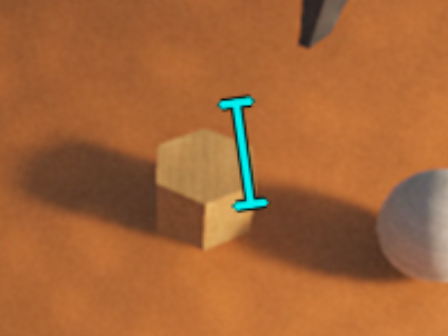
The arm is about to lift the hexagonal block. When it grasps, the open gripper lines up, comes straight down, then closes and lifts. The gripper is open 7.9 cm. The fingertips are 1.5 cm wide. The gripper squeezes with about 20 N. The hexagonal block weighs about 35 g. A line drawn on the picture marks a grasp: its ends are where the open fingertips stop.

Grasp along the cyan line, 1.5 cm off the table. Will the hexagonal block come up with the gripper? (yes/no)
no
